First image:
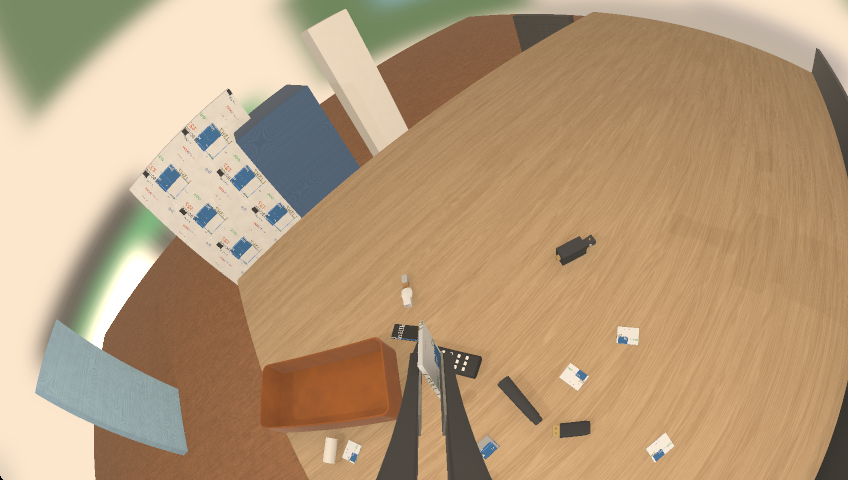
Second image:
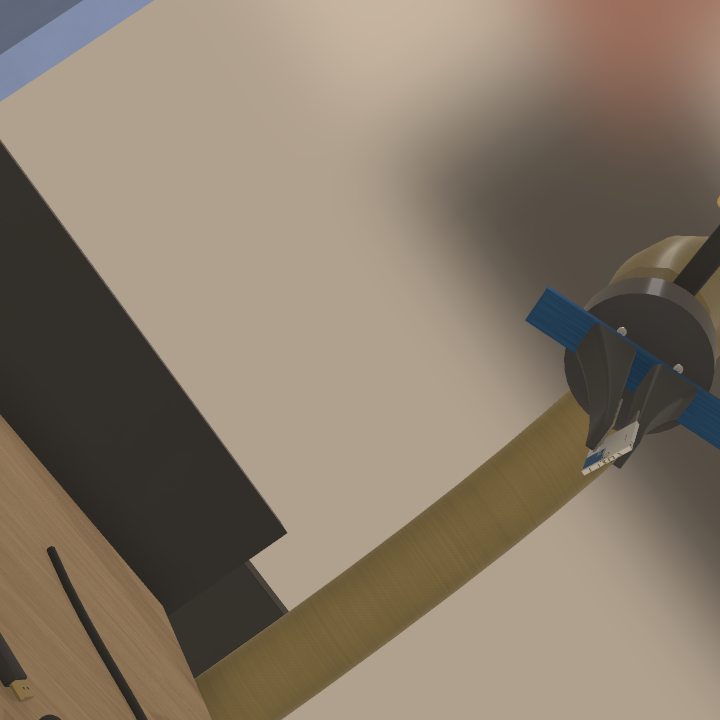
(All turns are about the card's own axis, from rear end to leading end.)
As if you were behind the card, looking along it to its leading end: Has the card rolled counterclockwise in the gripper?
yes
